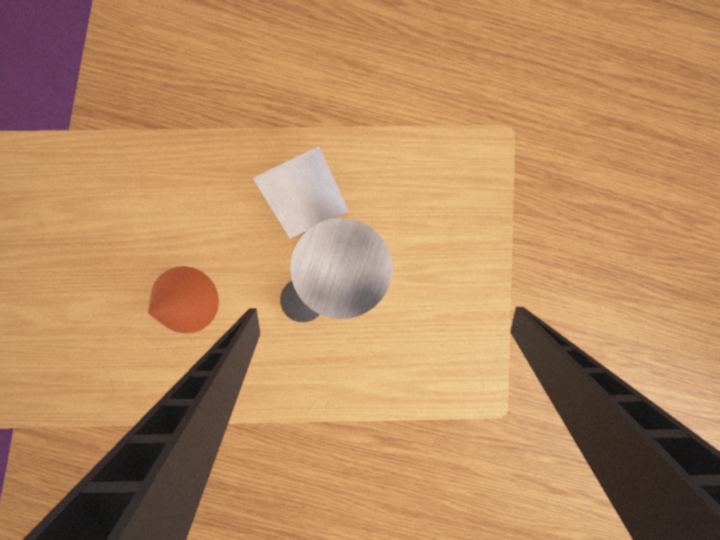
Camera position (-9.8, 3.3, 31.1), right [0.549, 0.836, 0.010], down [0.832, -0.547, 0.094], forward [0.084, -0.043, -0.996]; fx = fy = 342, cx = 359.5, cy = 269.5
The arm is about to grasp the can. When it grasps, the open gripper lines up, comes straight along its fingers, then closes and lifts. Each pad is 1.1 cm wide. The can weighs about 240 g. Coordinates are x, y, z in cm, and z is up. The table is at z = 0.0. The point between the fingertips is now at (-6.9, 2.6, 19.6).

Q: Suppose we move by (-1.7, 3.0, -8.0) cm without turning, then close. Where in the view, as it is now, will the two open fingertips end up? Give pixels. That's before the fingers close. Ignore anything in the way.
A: (324, 233) and (478, 232)

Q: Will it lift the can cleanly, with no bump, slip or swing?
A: No.
